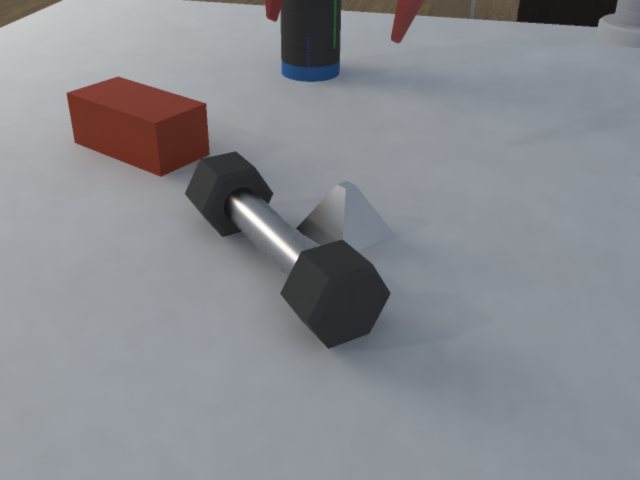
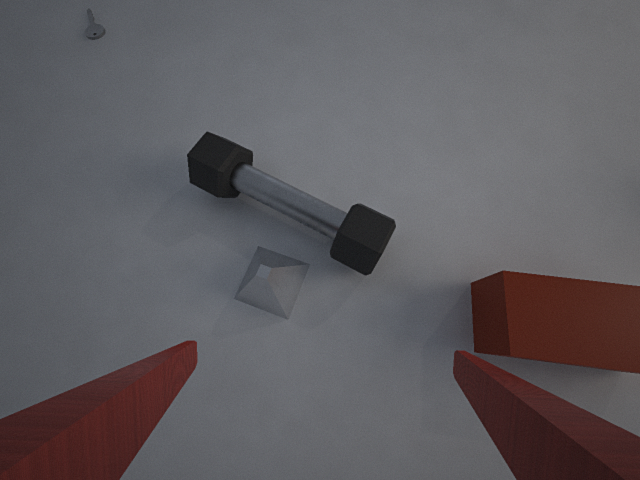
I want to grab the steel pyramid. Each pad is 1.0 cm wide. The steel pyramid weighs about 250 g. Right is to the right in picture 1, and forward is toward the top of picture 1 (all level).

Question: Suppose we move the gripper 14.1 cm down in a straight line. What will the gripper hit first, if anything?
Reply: The table
